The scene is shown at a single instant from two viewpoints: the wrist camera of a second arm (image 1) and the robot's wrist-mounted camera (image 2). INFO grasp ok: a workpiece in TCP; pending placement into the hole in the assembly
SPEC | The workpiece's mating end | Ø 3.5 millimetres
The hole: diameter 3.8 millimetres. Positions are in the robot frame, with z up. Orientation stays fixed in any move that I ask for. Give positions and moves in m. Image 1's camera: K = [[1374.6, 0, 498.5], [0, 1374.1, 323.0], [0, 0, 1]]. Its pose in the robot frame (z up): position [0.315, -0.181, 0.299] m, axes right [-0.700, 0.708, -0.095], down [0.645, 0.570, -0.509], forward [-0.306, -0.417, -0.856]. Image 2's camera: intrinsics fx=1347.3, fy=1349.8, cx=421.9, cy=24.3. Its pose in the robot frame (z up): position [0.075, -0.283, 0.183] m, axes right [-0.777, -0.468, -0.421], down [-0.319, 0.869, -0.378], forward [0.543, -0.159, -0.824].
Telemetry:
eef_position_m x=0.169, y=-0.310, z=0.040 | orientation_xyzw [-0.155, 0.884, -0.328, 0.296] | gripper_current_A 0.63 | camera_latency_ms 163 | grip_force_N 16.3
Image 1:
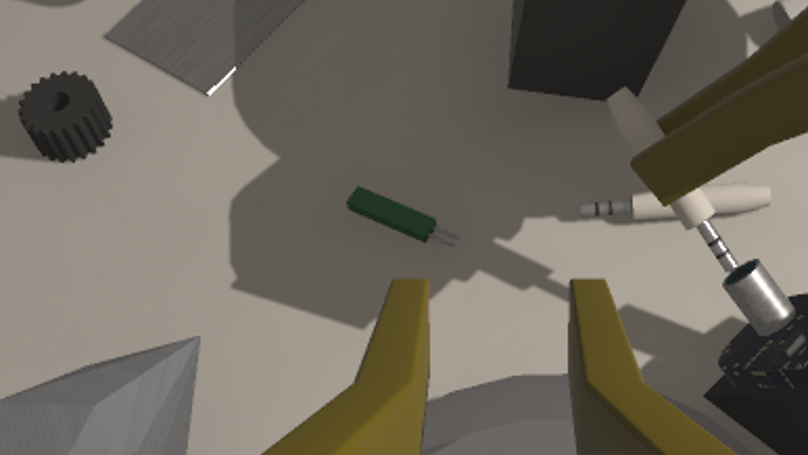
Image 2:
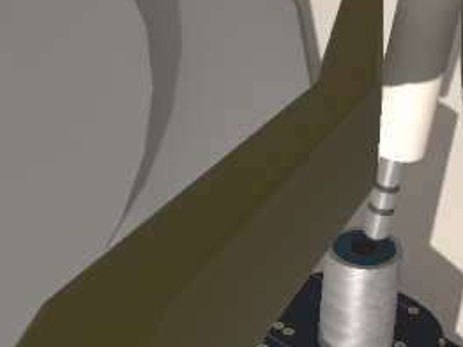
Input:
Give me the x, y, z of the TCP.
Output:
x=0.169, y=-0.310, z=0.040

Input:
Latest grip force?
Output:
16.3 N
